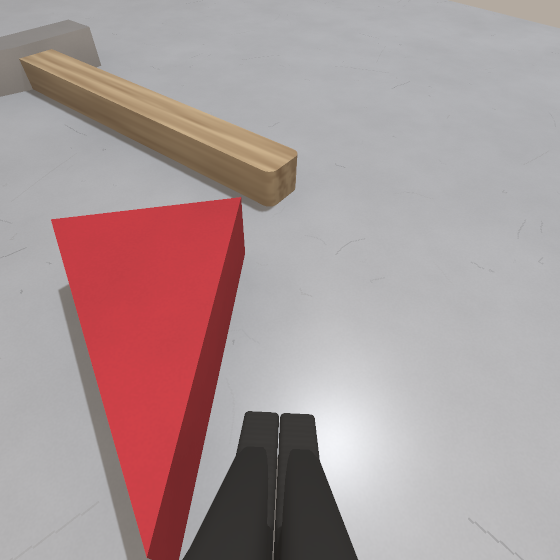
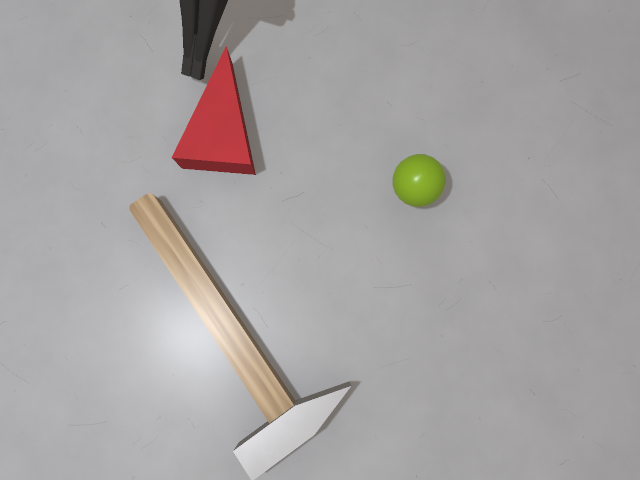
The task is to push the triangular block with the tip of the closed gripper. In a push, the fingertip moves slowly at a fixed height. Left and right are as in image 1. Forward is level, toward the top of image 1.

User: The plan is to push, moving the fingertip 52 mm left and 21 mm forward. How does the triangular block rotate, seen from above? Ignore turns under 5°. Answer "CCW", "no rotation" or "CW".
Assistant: CW

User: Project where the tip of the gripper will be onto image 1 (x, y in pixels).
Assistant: (107, 357)

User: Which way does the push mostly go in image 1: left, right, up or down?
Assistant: left
